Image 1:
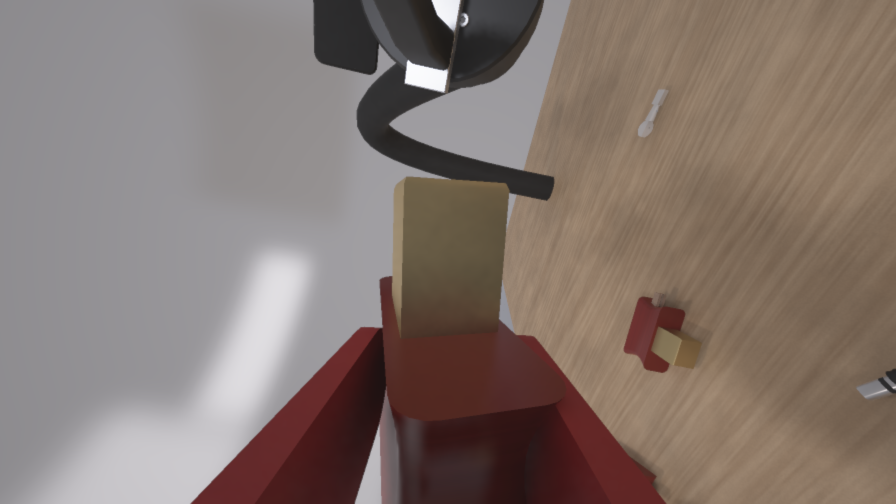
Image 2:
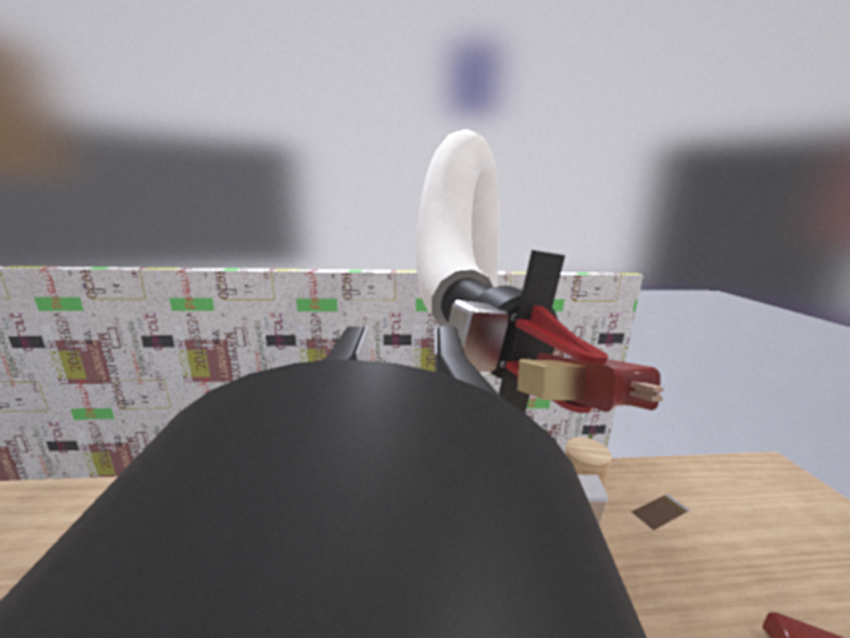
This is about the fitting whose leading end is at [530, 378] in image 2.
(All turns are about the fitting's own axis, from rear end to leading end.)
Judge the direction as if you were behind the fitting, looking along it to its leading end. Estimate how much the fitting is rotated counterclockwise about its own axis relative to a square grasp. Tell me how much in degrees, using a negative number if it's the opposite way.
-15
